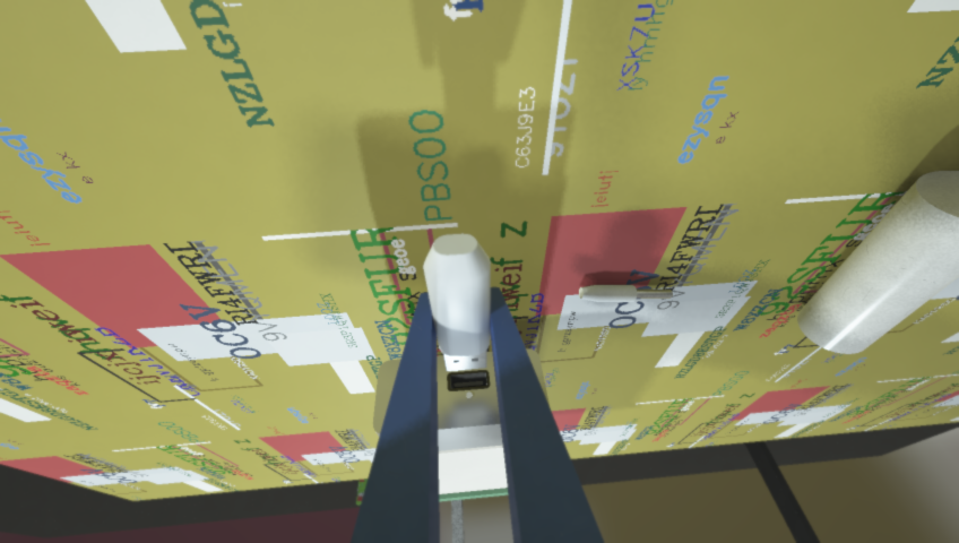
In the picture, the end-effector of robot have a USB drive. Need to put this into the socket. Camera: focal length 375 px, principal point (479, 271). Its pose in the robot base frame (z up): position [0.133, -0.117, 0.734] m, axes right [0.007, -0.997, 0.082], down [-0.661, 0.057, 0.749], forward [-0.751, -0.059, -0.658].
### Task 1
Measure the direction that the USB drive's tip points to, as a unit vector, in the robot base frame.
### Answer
[-1.00, -0.02, 0.00]
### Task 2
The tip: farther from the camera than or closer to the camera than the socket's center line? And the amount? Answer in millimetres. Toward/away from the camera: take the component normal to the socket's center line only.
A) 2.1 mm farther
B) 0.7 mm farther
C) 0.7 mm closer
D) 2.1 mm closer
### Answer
D
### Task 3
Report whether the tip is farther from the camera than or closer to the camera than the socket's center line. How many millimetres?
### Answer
2.1 mm closer
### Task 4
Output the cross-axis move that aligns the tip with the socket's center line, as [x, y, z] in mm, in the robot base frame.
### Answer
[0.0, -0.2, -2.1]
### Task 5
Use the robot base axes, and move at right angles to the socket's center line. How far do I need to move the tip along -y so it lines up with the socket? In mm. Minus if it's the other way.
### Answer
0.2
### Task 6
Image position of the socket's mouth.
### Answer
(468, 380)
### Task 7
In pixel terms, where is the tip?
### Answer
(466, 362)
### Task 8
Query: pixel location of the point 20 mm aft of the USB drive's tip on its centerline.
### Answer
(462, 326)
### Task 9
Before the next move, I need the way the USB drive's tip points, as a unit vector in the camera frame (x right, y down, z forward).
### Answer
[0.02, 0.66, 0.75]
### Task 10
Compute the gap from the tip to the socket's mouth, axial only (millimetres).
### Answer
16.5
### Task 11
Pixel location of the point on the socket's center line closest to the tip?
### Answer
(466, 356)
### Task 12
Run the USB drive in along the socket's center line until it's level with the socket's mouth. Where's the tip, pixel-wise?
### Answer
(468, 386)
